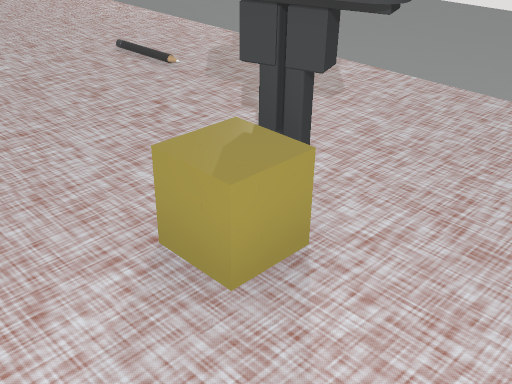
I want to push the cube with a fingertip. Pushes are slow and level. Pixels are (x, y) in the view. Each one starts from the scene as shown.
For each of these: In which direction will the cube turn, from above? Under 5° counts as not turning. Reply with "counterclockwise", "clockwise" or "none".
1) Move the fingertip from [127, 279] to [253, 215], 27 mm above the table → counterclockwise
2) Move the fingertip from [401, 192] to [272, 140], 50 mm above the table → counterclockwise
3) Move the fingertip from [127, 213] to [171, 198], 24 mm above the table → clockwise
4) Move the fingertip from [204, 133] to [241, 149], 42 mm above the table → clockwise
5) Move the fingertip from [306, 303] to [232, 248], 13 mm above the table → clockwise
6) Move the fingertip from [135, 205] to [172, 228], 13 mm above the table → counterclockwise
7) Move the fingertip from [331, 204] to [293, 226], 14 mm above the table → clockwise
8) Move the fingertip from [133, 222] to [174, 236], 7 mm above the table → counterclockwise
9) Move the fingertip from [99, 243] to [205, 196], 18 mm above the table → clockwise
